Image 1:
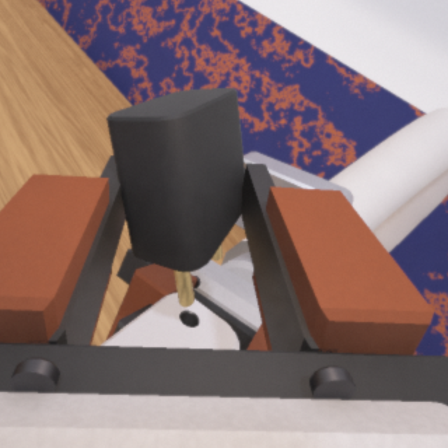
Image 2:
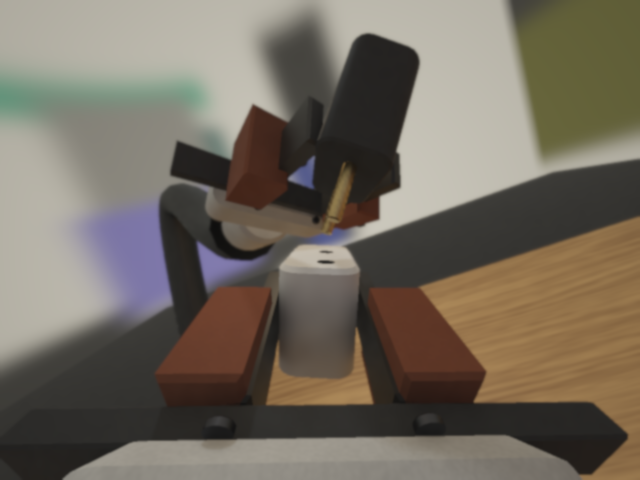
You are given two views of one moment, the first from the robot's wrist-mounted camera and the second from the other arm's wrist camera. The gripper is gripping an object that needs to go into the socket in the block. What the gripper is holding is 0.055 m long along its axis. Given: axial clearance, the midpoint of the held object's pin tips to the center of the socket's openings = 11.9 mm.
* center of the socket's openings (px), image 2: x=326, y=256
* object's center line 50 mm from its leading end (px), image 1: x=180, y=117
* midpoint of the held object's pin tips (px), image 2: x=328, y=228
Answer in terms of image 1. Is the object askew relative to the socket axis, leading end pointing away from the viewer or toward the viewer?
away
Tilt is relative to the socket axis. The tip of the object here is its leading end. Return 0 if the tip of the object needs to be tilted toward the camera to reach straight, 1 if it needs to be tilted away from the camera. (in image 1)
0
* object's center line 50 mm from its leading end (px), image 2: x=368, y=103
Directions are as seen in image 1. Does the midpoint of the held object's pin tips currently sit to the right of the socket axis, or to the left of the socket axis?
right
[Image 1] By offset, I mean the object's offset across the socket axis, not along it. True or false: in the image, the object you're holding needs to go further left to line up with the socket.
True
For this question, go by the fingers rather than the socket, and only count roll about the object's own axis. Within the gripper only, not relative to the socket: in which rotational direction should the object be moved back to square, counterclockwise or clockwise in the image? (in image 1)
Counterclockwise
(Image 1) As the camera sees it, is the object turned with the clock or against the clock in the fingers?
with
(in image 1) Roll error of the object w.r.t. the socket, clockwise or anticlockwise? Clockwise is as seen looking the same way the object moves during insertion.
anticlockwise
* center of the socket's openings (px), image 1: x=170, y=337
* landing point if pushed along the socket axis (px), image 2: x=327, y=263
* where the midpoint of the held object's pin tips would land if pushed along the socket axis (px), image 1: x=192, y=313
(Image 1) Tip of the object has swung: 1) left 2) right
2
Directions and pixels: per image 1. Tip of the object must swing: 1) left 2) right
1
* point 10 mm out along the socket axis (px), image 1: x=180, y=303
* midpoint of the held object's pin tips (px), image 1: x=203, y=277
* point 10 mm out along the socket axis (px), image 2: x=327, y=230
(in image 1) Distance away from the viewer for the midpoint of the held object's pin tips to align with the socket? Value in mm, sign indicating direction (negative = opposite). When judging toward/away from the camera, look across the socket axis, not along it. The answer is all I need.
-11.4
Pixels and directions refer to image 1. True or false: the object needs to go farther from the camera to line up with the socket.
False
